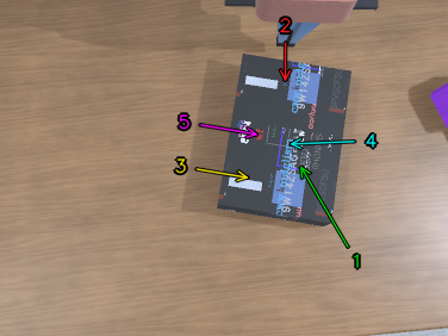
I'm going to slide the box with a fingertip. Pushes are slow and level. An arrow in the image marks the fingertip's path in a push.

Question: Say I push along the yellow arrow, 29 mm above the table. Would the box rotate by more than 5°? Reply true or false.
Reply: true
